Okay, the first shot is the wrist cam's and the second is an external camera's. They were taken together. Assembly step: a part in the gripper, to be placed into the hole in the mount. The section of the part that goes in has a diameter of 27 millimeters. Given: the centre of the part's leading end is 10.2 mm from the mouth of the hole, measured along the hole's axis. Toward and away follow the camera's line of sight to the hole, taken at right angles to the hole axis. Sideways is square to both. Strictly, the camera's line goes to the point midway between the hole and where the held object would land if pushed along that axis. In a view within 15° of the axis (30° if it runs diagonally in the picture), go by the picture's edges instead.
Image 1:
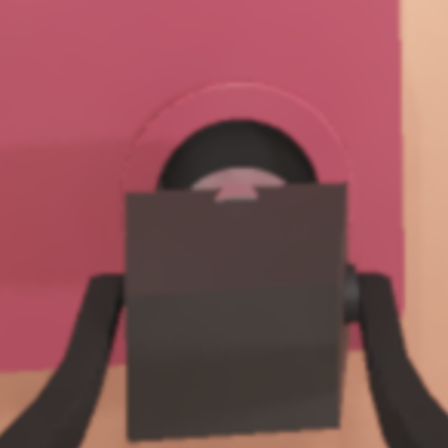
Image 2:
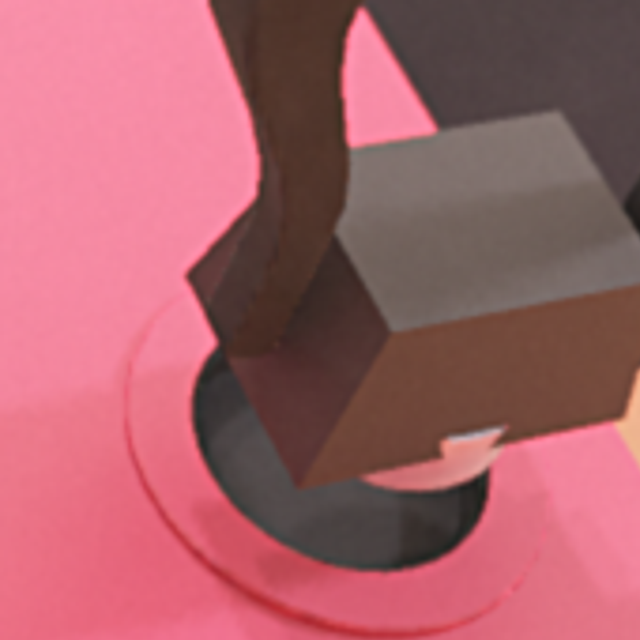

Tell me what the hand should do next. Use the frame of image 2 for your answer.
It's lined up and straight, so slide it straight in.
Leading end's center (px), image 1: (239, 238)
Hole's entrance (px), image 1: (237, 201)
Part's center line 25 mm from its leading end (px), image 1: (233, 348)
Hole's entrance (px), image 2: (341, 439)
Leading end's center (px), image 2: (382, 385)
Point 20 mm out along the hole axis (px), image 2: (406, 324)
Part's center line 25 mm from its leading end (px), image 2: (469, 234)
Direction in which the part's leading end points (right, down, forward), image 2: [-0.21, 0.66, 0.72]
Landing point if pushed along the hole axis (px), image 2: (349, 441)
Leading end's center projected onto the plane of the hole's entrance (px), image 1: (241, 204)

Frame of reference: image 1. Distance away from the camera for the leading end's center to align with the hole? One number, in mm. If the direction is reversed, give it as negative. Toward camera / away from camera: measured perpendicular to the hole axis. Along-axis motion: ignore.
-0.5

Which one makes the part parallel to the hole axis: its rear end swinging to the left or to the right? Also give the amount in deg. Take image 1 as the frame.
0°
